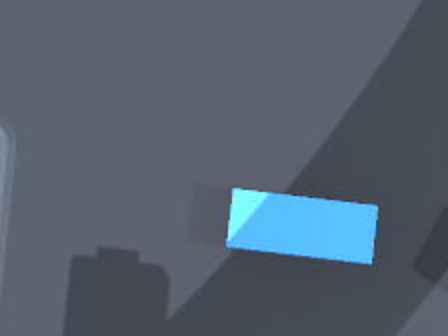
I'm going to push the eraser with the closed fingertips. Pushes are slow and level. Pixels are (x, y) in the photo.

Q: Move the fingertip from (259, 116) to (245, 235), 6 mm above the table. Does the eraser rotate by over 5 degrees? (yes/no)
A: yes
